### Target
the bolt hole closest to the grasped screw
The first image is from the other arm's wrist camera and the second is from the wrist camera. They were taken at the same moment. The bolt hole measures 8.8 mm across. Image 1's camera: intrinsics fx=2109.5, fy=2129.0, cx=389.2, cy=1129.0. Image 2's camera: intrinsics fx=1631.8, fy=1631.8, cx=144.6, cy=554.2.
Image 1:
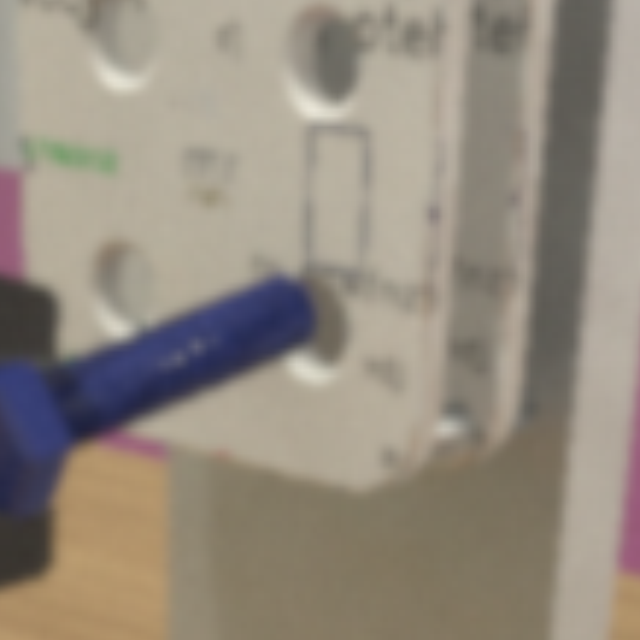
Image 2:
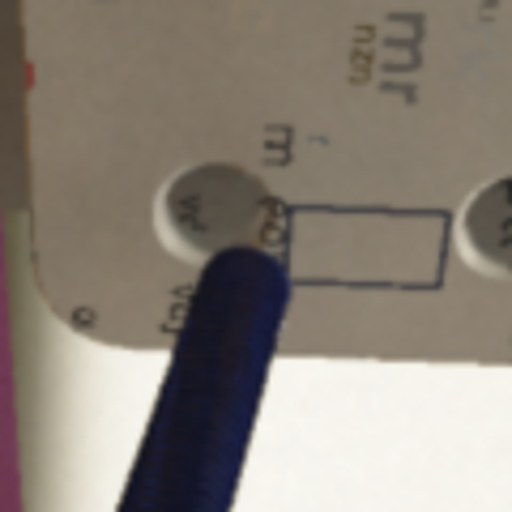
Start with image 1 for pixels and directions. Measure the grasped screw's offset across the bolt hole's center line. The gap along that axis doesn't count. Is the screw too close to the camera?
Yes.
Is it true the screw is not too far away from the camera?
Yes
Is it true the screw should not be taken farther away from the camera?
No
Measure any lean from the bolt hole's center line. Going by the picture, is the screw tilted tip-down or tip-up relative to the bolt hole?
tip-up
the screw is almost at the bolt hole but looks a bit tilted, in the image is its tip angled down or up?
its tip is angled up.
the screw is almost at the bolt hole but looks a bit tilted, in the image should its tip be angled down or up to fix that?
its tip should be angled down.
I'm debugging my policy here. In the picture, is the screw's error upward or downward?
Upward
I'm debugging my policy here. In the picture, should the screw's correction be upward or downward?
Downward
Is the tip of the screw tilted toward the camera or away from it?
toward
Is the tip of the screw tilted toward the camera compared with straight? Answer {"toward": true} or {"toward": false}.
{"toward": true}
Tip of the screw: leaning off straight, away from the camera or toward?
Toward
